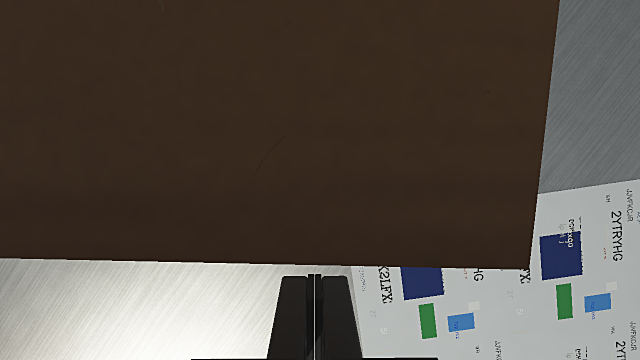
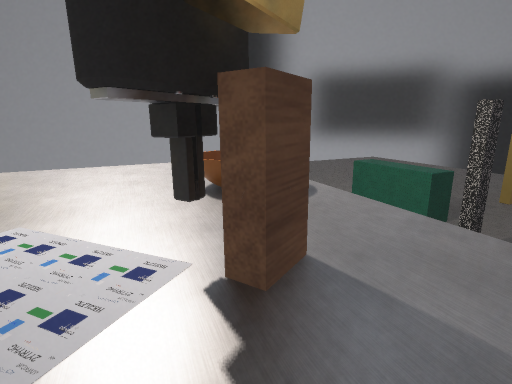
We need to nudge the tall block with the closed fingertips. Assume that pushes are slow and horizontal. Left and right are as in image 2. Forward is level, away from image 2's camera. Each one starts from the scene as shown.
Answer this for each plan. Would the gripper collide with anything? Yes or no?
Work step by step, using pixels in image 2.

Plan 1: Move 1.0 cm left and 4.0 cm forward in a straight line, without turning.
Path of the gripper's tip: [190, 198] to [188, 187]
Height above the table: 4.6 cm to 4.6 cm
Nothing is in the way.
Answer: No

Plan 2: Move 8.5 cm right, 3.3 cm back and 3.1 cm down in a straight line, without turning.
Path of the gripper's tip: [190, 198] to [308, 255]
Height above the table: 4.6 cm to 1.5 cm
After 2.8 cm, the body of the gripper hits the tall block at [219, 99].
Answer: Yes

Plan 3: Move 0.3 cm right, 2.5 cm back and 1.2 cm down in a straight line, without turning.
Path of the gripper's tip: [190, 198] to [187, 224]
Height above the table: 4.6 cm to 3.4 cm
Nothing is in the way.
Answer: No

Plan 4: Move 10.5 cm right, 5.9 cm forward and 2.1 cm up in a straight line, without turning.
Path of the gripper's tip: [190, 198] to [315, 159]
Height above the table: 4.6 cm to 6.7 cm
After 6.0 cm, the body of the gripper hits the tall block at [261, 81].
Answer: Yes

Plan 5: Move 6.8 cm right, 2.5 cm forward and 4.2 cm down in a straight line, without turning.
Path of the gripper's tip: [190, 198] to [277, 237]
Height above the table: 4.6 cm to 0.4 cm
After 4.8 cm, the body of the gripper hits the tall block at [218, 89].
Answer: Yes
